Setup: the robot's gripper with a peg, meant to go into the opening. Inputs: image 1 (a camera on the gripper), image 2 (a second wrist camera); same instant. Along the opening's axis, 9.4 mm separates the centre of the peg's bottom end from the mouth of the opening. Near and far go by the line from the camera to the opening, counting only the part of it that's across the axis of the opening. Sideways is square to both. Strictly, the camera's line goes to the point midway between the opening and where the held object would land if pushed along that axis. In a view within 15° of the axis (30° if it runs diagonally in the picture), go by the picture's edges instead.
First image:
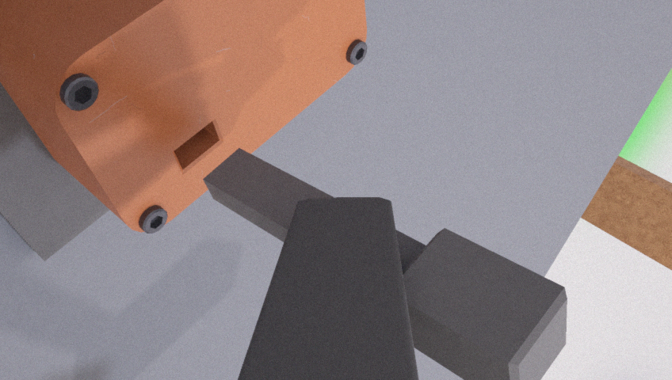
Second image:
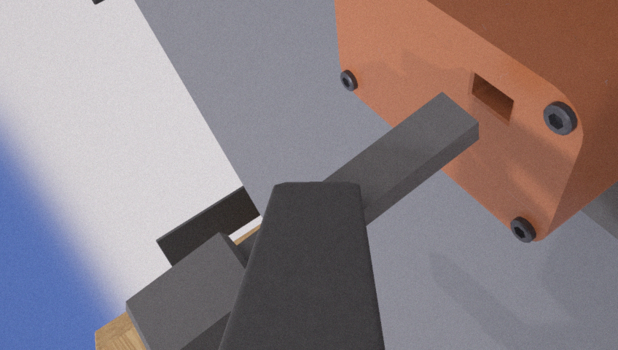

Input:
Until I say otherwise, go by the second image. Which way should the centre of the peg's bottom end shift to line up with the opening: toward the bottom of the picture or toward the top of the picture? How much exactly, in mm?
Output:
Down, 0.4 mm
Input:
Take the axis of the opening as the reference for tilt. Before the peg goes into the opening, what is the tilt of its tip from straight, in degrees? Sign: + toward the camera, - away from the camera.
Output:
+10°
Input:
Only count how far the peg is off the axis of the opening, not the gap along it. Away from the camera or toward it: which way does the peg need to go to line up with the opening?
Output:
away
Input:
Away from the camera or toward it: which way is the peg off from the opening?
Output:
toward
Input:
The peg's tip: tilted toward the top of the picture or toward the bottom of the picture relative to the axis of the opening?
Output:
Up
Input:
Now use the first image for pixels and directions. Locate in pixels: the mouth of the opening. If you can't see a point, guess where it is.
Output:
[199, 146]
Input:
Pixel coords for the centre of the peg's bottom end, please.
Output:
[226, 173]
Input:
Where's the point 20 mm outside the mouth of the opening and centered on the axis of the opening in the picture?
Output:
[258, 191]
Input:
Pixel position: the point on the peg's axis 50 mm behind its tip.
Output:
[402, 273]
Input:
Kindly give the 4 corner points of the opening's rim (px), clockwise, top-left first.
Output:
[175, 152], [214, 121], [221, 141], [184, 171]
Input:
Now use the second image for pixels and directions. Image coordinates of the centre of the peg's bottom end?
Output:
[460, 115]
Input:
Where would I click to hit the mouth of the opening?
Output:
[489, 98]
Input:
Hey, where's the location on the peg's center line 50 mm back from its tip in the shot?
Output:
[270, 260]
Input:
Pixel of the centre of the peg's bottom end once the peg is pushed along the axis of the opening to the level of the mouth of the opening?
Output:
[492, 93]
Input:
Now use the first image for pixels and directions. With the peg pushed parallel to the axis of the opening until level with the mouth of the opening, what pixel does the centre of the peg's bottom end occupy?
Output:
[199, 153]
